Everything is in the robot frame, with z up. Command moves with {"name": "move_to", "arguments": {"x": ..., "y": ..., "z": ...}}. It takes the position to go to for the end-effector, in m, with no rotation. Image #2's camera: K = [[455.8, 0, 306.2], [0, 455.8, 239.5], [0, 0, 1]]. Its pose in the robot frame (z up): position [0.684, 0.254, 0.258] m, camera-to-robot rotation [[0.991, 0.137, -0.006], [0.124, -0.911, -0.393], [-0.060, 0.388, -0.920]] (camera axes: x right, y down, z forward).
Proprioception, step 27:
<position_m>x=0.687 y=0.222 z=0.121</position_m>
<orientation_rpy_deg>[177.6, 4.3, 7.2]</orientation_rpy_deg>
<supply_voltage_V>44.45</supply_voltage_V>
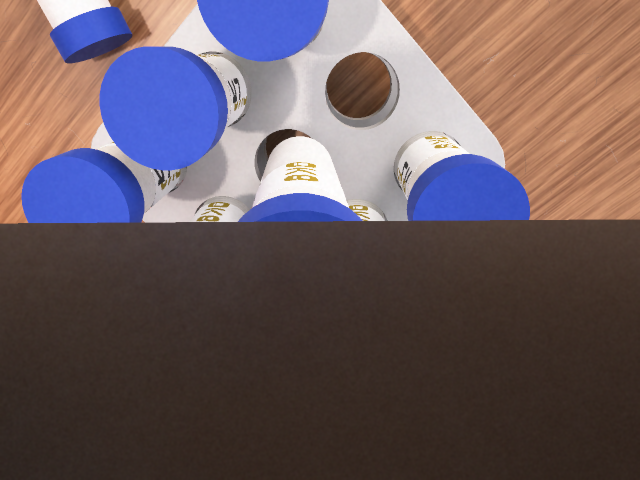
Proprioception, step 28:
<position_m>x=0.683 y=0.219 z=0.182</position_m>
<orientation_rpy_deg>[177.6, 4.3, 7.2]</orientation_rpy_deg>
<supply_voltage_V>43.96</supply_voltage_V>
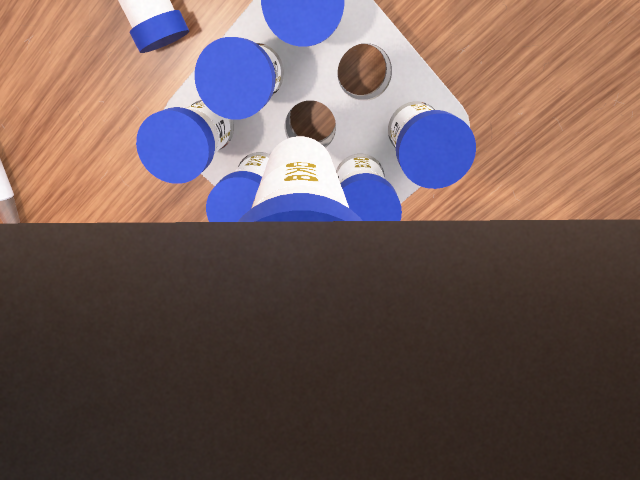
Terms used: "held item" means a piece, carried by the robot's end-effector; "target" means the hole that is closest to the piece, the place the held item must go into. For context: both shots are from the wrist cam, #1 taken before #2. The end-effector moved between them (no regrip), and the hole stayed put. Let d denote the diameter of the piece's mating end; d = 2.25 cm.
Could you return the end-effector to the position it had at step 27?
{"name": "move_to", "arguments": {"x": 0.687, "y": 0.222, "z": 0.121}}
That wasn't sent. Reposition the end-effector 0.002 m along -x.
{"name": "move_to", "arguments": {"x": 0.681, "y": 0.219, "z": 0.182}}
